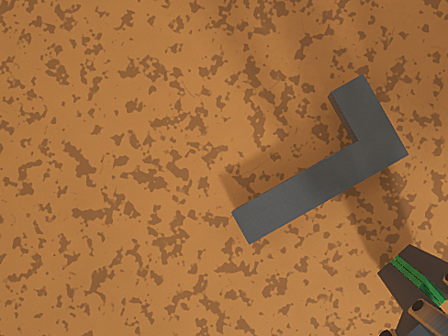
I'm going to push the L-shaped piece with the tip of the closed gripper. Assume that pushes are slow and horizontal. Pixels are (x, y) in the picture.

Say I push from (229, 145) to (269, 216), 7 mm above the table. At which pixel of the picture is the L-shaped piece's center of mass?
(327, 165)

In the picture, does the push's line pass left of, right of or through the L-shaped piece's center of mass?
Left of it

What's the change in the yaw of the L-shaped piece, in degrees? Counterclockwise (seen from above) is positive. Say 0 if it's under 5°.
17
